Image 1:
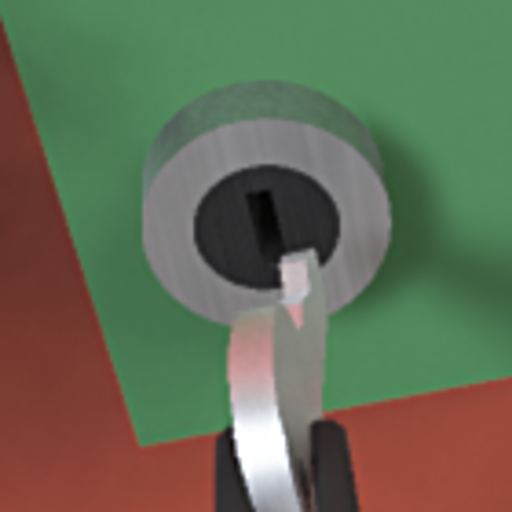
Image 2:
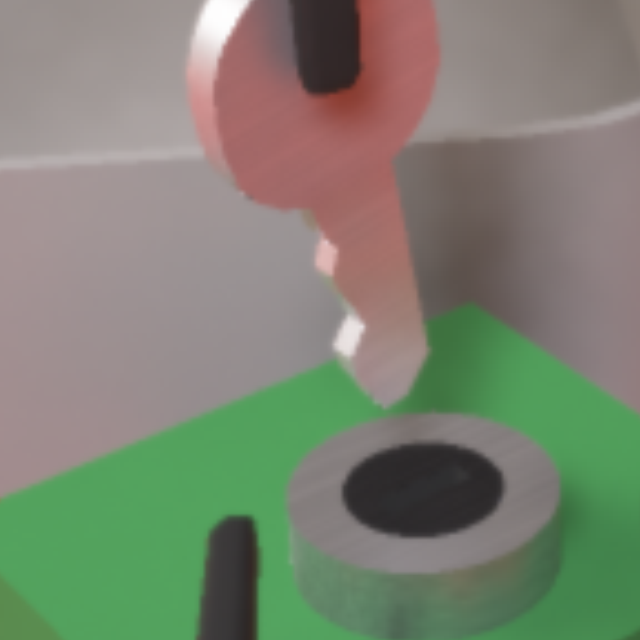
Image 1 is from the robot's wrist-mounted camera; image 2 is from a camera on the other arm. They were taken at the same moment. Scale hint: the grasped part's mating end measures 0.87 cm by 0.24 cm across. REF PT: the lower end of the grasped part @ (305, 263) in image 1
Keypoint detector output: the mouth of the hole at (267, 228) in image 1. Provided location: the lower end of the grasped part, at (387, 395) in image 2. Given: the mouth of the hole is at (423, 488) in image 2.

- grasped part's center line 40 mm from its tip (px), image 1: (284, 478)
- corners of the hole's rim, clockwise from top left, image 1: (244, 193), (270, 188), (288, 263), (263, 267)
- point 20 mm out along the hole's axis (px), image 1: (276, 345)
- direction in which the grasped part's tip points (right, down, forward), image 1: [-0.01, -0.48, 0.88]
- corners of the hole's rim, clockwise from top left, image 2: (374, 501), (455, 464), (472, 476), (391, 514)
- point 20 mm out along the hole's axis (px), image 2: (412, 299)
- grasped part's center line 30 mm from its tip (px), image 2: (329, 121)
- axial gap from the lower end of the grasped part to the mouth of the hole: 8.7 mm
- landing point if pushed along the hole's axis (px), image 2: (393, 474)
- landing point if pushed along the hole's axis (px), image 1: (300, 215)
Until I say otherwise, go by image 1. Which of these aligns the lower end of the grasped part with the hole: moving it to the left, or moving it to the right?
left
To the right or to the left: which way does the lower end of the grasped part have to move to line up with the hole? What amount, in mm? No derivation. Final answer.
left, 3.5 mm
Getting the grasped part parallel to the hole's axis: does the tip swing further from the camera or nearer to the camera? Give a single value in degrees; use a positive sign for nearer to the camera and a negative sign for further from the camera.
9
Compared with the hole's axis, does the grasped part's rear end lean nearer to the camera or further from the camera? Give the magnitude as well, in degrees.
nearer, 9°
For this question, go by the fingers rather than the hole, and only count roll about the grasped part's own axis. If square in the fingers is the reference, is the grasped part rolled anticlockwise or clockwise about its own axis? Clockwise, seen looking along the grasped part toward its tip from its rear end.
anticlockwise
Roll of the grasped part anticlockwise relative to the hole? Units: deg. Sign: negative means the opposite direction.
3
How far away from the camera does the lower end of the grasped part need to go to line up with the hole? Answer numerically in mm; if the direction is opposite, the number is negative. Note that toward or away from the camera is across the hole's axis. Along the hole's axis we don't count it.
1.2
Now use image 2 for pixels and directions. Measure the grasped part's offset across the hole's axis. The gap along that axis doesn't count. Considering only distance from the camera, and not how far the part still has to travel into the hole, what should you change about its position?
Move it closer to the camera
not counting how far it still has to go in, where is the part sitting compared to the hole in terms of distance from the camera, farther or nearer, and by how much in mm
farther, 2.6 mm
